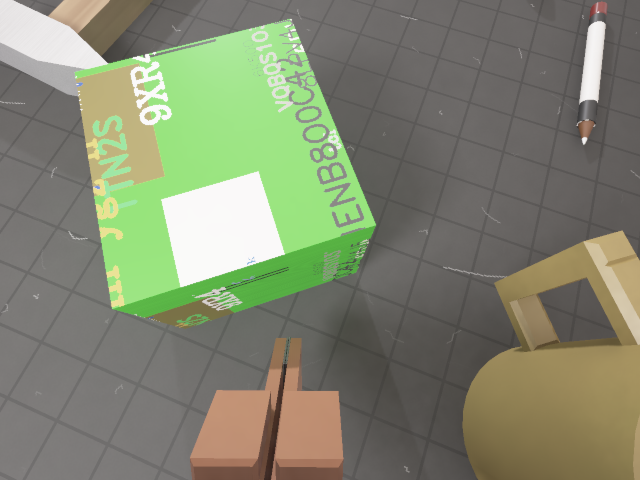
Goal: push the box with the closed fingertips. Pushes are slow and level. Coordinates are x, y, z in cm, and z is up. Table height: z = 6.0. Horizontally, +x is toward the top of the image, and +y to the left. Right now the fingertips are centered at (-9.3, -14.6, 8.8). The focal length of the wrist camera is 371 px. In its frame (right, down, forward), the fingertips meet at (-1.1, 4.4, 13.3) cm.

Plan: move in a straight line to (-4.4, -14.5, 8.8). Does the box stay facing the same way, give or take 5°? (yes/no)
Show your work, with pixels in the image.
The push goes from (289, 362) to (290, 233).
In the image, it goes mostly up.
The center of mass is at (234, 185).
The push's line passes right of the center of mass.
Pushing up, right of the center of mass, turns it counterclockwise.
Answer: no

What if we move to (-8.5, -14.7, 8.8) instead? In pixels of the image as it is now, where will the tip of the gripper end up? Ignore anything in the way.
(292, 339)

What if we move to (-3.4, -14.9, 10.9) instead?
(298, 187)

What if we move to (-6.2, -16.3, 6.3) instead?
(331, 290)
